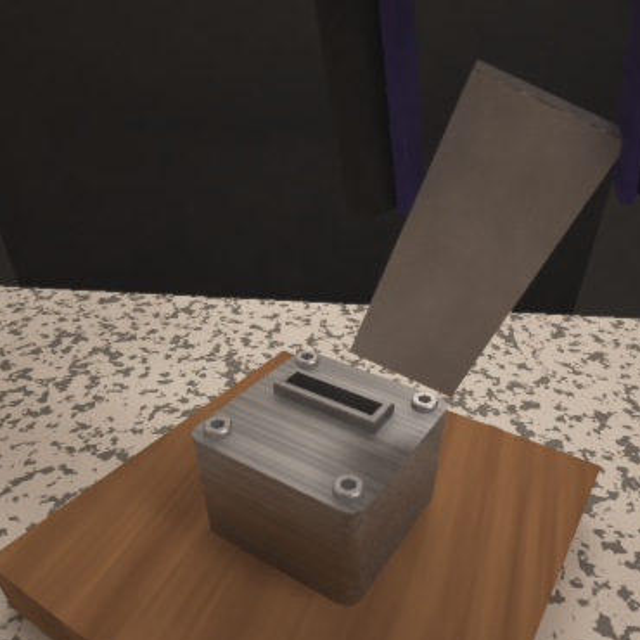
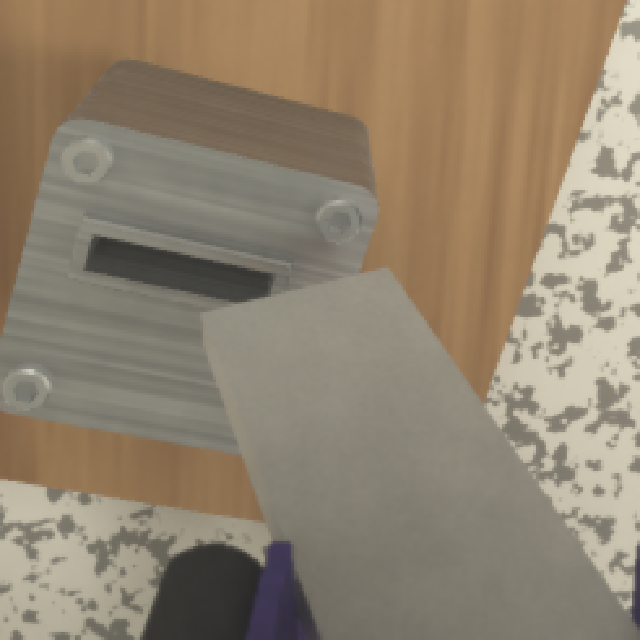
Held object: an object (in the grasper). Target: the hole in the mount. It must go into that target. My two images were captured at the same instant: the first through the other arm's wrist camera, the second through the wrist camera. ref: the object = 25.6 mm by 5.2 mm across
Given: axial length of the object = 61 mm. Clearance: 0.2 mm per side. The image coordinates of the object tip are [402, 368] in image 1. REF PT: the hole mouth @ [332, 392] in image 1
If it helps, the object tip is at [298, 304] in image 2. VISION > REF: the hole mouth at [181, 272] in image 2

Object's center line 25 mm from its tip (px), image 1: [448, 284]
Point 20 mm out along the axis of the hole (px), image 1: [332, 321]
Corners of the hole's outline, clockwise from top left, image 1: [284, 381], [297, 371], [383, 404], [371, 415]
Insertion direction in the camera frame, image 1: [-0.02, 0.79, 0.61]
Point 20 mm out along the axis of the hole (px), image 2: [156, 350]
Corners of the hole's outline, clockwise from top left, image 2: [92, 234], [275, 274], [265, 308], [83, 270]
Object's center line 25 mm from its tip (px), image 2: [366, 434]
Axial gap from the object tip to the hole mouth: 11 mm
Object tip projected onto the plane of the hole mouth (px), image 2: [301, 267]
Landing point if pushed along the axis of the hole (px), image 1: [398, 404]
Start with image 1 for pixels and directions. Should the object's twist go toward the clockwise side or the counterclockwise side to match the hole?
clockwise
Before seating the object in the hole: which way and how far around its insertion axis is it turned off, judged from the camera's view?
counterclockwise 17.3°
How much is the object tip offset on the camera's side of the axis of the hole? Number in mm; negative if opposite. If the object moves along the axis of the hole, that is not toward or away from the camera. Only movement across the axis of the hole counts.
4
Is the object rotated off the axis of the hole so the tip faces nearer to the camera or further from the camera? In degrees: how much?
12.2° further
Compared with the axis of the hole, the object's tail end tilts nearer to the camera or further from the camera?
Nearer
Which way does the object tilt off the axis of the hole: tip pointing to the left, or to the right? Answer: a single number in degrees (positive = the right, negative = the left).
-16.8
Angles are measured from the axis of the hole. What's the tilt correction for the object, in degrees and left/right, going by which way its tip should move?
16.8° right
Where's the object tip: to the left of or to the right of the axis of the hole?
Right
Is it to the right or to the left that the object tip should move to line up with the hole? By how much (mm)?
17 mm left
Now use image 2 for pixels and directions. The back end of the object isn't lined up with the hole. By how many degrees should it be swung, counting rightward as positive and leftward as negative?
-20.2°
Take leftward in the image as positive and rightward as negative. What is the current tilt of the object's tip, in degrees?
20.2°
